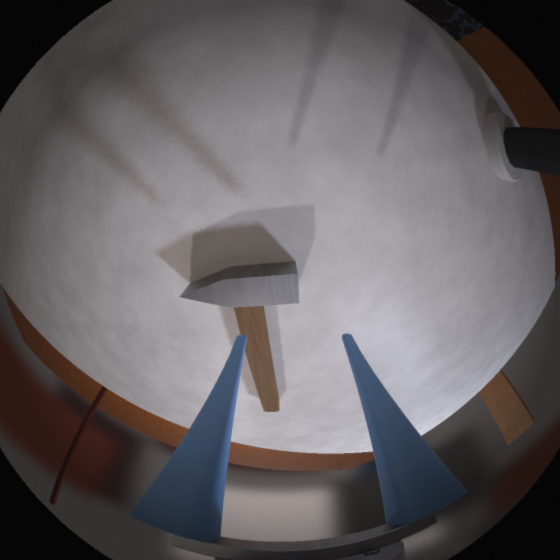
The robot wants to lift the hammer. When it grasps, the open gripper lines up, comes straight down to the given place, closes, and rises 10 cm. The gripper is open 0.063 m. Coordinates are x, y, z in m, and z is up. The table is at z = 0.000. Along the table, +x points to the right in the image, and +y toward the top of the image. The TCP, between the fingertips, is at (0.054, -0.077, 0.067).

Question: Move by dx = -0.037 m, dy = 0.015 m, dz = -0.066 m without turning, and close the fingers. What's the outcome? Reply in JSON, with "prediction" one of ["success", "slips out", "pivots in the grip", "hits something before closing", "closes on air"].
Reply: {"prediction": "hits something before closing"}
